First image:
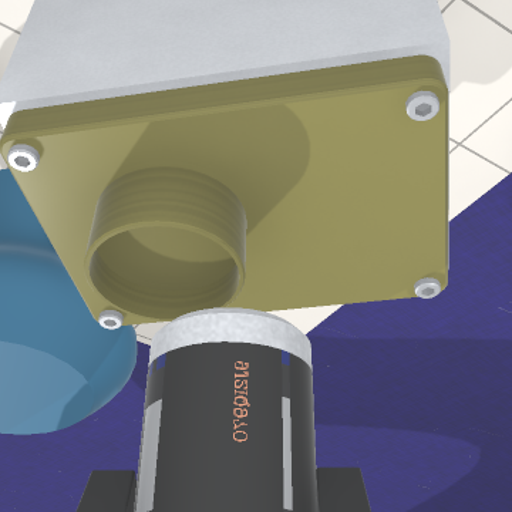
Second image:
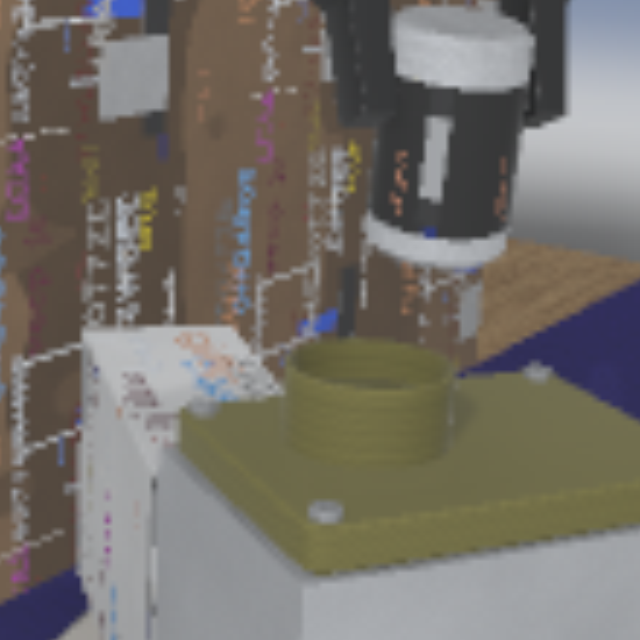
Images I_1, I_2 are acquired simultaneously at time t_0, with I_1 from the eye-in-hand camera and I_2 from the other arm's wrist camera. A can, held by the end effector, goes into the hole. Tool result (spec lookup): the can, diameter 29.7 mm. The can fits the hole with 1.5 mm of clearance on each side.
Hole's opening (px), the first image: (164, 276)
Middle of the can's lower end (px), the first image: (231, 338)
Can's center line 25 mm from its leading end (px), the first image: (227, 478)
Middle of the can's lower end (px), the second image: (434, 245)
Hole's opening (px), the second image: (370, 363)
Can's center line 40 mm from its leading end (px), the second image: (457, 61)
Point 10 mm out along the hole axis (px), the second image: (373, 316)
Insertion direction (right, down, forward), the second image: [-0.05, 0.96, 0.26]
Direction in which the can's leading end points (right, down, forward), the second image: [-0.09, 0.91, 0.40]
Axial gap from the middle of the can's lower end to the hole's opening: 22 mm
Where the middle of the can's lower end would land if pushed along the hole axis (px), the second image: (426, 346)
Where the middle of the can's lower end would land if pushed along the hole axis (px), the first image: (234, 247)
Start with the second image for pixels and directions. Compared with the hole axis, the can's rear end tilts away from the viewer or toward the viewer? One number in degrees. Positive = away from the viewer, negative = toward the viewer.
-8.3
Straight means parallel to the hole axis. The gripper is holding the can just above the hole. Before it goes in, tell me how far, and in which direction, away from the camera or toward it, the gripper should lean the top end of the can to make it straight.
8.3 degrees, away from the camera
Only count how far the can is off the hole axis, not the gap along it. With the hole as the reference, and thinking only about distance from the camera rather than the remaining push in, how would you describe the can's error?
Further from the camera than the target
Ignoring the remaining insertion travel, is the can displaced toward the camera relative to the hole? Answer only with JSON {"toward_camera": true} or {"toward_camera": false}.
{"toward_camera": false}
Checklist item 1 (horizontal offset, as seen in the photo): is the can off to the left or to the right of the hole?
Right
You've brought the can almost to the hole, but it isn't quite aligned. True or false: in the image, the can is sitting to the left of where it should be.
False
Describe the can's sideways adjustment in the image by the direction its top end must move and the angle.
Left, 2.8°
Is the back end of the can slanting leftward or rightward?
It slants rightward.
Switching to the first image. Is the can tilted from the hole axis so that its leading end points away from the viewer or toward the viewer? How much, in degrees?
Toward, 8.8 deg
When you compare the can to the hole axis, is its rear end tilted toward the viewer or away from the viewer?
Away
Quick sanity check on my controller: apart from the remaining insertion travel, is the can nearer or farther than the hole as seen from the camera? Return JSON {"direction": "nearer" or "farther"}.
{"direction": "nearer"}
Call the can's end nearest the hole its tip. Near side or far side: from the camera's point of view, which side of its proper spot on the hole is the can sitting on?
Near side
